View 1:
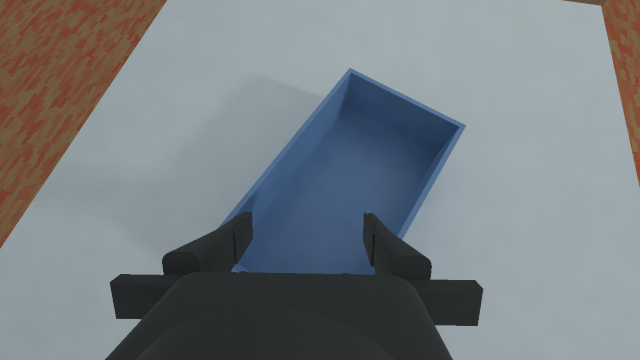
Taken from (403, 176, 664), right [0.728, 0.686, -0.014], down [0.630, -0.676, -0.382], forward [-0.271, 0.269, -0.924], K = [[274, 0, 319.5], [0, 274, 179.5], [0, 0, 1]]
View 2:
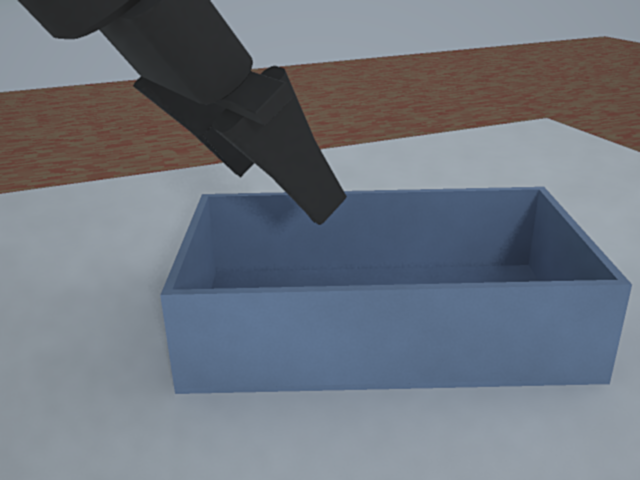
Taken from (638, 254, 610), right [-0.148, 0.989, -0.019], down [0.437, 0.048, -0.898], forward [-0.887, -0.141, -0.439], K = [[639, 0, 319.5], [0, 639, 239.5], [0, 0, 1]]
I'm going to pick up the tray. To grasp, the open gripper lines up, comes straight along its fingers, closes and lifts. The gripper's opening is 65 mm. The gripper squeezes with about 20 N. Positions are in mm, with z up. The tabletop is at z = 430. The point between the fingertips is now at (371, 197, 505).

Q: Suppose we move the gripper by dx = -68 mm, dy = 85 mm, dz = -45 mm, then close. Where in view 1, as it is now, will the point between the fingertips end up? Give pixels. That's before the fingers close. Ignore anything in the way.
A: (322, 116)

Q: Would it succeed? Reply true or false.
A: true

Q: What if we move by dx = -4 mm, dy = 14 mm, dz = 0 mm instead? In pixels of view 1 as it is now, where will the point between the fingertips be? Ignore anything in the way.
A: (319, 205)

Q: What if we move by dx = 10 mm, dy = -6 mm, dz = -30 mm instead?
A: (314, 251)

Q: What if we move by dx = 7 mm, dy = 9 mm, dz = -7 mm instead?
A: (327, 226)

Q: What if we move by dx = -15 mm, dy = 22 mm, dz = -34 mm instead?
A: (316, 200)
